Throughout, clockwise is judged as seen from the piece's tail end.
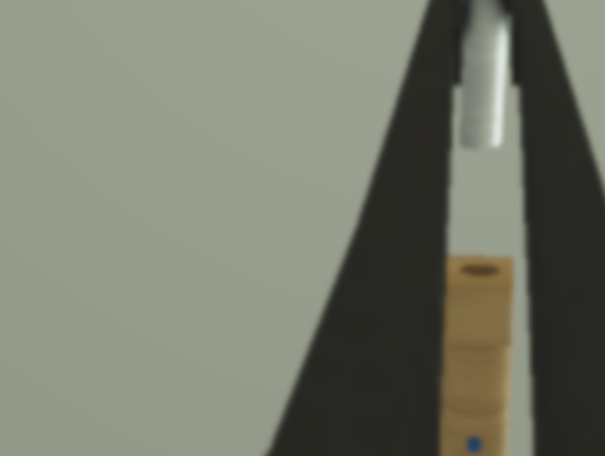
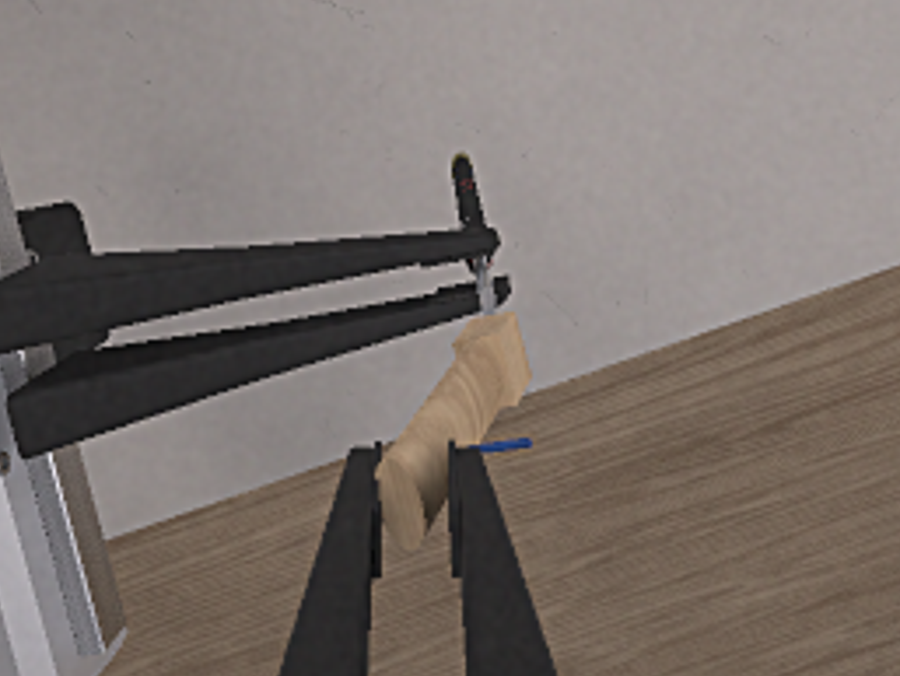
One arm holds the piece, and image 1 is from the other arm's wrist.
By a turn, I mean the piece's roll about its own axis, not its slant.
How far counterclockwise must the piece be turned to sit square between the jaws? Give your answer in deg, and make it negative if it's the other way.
-15
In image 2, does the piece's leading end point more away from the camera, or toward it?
Away
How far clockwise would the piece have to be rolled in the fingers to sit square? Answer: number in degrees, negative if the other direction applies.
15
